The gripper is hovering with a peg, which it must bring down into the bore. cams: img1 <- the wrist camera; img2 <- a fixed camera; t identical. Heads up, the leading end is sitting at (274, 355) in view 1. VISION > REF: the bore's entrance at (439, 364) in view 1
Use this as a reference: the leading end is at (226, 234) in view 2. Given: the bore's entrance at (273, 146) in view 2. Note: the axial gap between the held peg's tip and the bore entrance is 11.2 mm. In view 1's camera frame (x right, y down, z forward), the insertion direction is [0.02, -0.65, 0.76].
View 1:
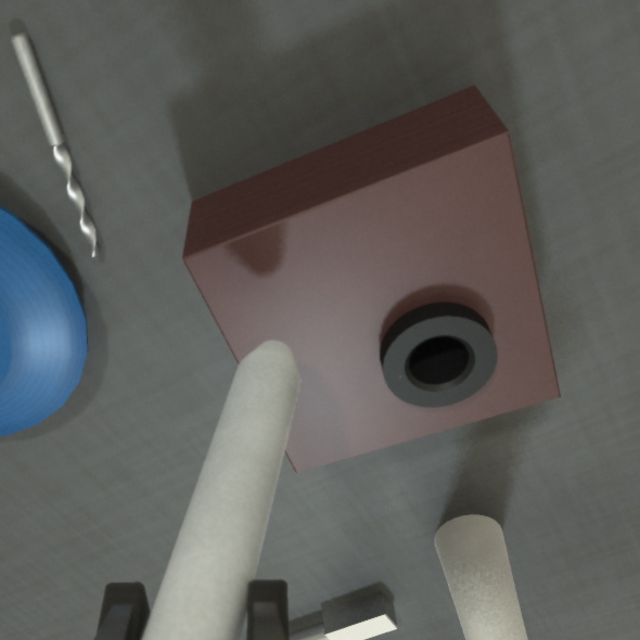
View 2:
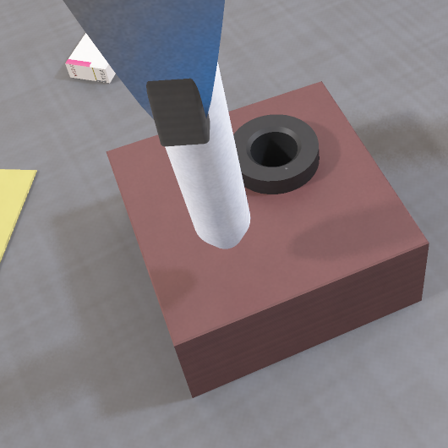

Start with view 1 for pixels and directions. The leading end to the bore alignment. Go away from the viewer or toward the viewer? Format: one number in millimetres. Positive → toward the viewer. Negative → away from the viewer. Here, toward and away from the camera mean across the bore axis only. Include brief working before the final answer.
View 1: leading end at (274, 355), bore at (439, 364)
View 2: leading end at (226, 234), bore at (273, 146)
Let g be the gap along the axis, d the offset away from view 1's camera, and s the offset to the right in view 1
s ≈ -35.4 mm
In view 1 it looks -12.3 mm out along the axis: 0.62 g + 0.78 d + 0.13 s = -12.3
In view 2 it looks -14.0 mm across the axis (right is positive): 0.99 d - 0.14 s = -14.0
Solving: g = 11.7 mm, d = -19.1 mm
So: -19.1
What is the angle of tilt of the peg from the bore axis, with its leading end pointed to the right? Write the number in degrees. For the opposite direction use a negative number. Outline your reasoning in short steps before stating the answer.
Leading end at (274, 355)
50 mm back along its center line: (223, 531)
If it were straight, that would be at (279, 534)
The difference has a component of 54.1 px to the left
At about 6.01 px/mm, that's 54.1 / 6.01 = 9.0 mm
Its back end leans asin(9.0 / 50) = 10° that way, so its leading end points to the right
So: 10
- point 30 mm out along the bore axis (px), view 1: (467, 451)
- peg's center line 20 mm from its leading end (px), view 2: (215, 196)
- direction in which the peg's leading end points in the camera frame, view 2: [0.01, 0.53, 0.85]
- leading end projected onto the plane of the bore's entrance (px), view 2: (231, 259)
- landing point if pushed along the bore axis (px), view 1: (274, 326)
